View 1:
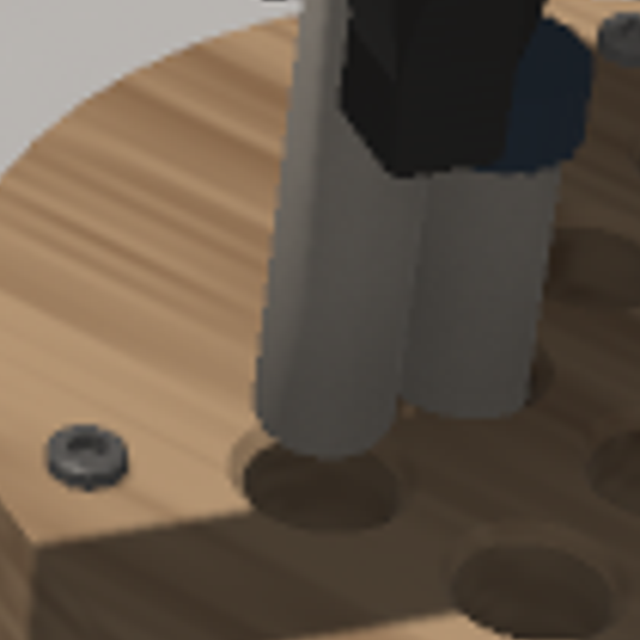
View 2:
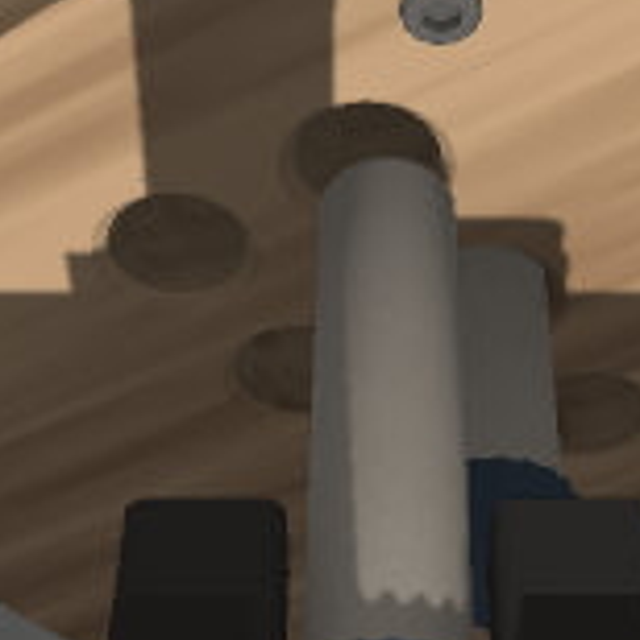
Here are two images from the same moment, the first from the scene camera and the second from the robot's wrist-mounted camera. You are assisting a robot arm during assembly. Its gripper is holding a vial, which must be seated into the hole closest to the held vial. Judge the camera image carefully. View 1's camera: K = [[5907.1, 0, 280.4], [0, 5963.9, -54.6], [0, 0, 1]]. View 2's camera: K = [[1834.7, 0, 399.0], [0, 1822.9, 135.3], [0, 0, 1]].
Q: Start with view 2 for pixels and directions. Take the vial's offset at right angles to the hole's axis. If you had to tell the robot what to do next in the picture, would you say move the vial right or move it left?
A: I'd say move it left.
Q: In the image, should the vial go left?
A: Yes
